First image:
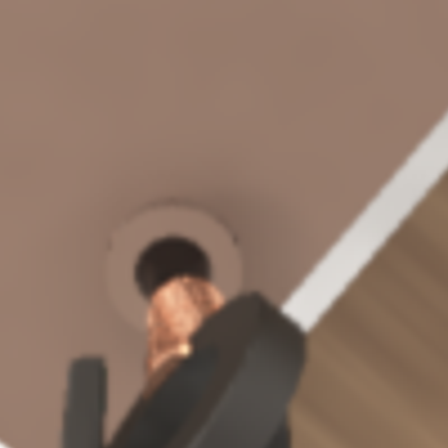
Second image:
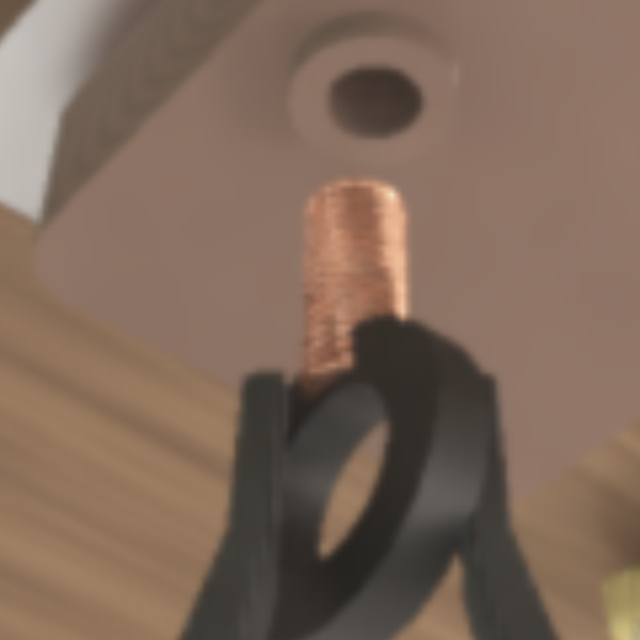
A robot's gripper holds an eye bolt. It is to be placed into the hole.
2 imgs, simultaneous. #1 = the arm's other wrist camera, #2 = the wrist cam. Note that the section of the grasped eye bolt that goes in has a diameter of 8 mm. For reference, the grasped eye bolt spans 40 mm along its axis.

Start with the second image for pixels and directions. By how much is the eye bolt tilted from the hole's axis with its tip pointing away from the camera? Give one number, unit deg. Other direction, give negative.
0
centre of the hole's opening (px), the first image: (173, 273)
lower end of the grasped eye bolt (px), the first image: (188, 314)
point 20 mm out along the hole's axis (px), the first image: (173, 339)
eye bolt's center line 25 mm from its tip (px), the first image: (190, 416)
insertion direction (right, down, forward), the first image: [0.00, -0.20, 0.98]
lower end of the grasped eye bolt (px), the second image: (355, 212)
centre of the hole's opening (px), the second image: (374, 103)
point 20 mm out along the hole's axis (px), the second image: (374, 271)
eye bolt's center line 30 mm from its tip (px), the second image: (352, 520)
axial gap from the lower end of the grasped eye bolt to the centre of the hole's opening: 13 mm
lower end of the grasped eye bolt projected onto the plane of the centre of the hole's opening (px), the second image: (357, 103)
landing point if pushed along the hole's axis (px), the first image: (187, 272)
